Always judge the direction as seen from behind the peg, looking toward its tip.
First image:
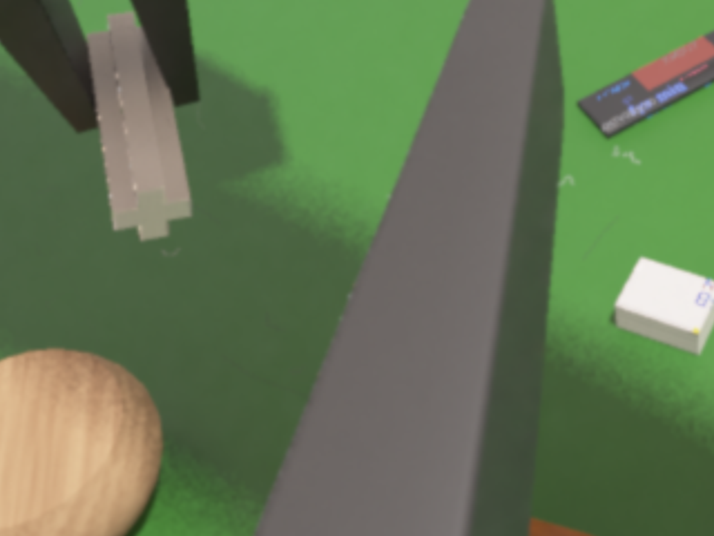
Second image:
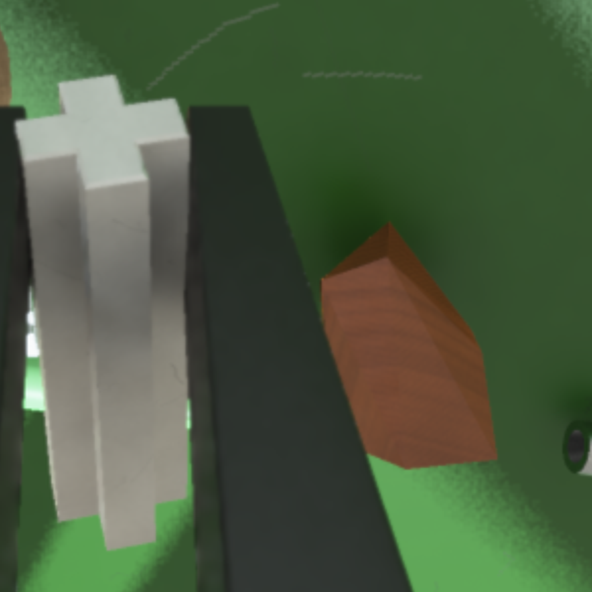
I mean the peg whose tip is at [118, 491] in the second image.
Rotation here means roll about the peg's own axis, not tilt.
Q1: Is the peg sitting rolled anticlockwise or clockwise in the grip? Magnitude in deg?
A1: 11 deg anticlockwise
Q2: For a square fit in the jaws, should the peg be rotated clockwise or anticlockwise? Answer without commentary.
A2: clockwise
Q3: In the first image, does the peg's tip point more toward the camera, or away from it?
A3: toward
